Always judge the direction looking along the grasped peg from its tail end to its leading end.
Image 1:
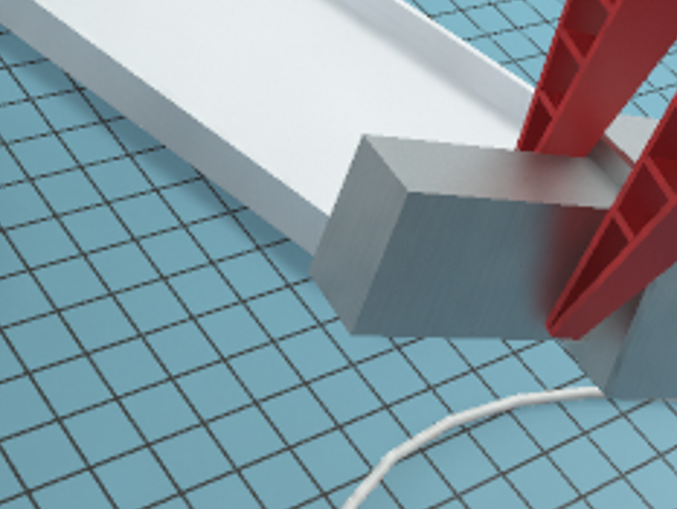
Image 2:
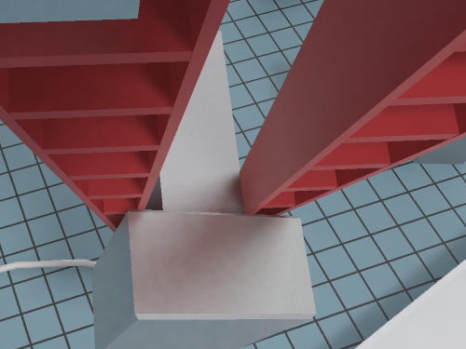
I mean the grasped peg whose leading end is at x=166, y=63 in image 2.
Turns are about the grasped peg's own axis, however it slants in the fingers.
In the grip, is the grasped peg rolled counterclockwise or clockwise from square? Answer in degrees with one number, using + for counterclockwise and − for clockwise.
-11
